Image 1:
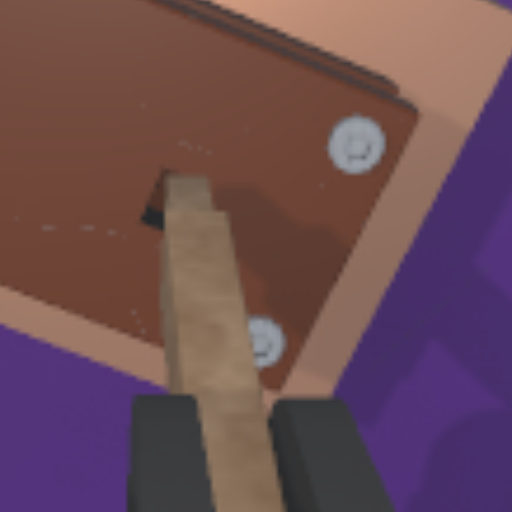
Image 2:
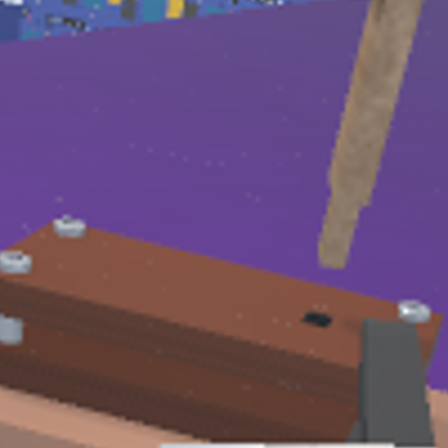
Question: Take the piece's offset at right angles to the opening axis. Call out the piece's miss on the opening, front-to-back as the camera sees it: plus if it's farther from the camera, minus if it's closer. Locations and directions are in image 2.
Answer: +3 mm
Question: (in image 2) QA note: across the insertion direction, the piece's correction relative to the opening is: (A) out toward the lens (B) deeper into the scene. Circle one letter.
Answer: A
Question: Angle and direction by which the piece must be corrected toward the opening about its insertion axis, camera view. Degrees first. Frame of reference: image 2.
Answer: 21° clockwise
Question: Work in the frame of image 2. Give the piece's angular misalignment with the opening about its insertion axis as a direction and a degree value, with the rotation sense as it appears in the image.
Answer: anticlockwise 21 deg
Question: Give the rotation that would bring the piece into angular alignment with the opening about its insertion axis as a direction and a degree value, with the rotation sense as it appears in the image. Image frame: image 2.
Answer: clockwise 21 deg
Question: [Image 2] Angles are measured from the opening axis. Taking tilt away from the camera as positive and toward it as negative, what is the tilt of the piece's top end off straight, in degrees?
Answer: -7°
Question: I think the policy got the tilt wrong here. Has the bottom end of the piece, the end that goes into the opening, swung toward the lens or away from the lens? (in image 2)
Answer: away
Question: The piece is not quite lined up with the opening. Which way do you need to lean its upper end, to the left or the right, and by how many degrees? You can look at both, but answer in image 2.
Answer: To the left, 3°
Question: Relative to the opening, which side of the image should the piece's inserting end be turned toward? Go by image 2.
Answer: Right
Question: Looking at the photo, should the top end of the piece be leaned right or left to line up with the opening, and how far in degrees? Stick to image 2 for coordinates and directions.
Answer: Left, 3°
